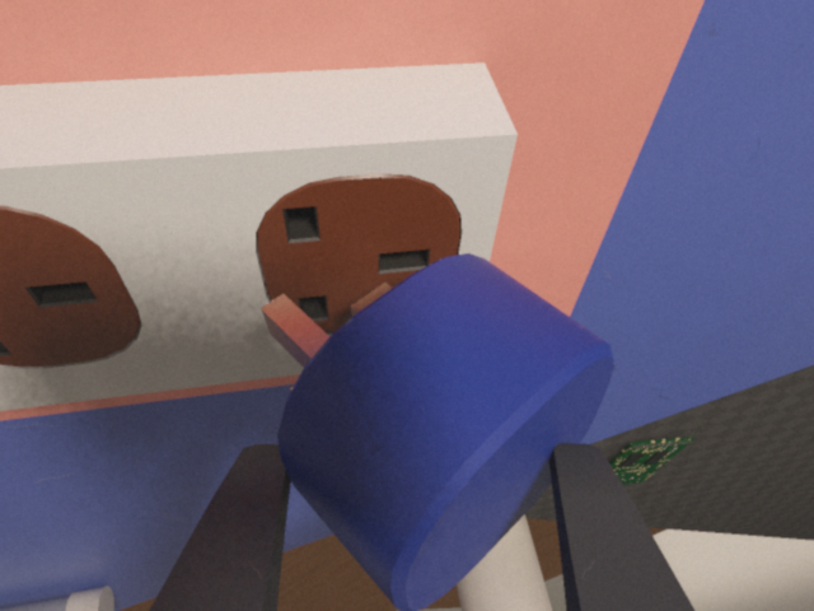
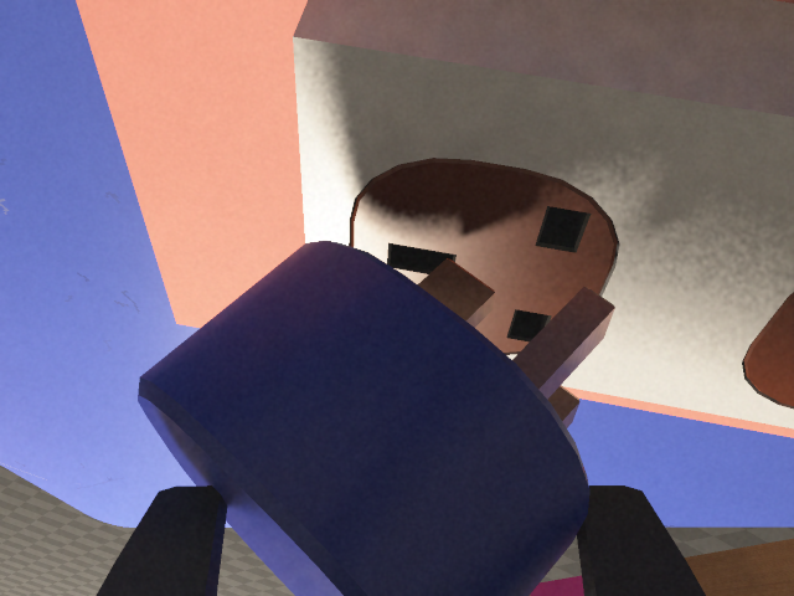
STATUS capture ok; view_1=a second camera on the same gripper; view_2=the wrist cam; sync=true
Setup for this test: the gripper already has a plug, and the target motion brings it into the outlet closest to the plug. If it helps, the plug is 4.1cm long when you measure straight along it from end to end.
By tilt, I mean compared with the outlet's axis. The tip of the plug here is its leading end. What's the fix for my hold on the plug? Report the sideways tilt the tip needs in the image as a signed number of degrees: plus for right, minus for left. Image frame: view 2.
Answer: -33°

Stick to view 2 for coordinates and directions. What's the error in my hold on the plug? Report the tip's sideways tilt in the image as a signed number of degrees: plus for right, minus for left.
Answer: 33°

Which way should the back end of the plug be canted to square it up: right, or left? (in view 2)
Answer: It should be canted right.

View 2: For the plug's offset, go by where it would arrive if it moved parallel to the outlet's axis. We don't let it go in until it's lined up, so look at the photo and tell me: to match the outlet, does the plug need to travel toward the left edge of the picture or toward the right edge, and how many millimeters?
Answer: Toward the left edge, 6.3 mm

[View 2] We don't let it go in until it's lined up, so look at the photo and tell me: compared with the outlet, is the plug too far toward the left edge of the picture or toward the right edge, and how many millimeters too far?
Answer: Toward the right edge, 6.3 mm

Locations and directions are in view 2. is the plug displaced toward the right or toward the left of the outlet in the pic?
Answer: toward the right

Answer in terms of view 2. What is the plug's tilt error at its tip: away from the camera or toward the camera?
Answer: The tip is off by 2° toward the camera.

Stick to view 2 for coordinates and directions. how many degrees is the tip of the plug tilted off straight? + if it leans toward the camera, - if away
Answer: +2°

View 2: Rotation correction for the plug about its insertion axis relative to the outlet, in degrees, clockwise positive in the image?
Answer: +4

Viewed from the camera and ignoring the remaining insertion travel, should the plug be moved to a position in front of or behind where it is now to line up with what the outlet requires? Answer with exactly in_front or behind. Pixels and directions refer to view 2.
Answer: behind

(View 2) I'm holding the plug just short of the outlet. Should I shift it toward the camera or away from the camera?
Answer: I should shift it away from the camera.
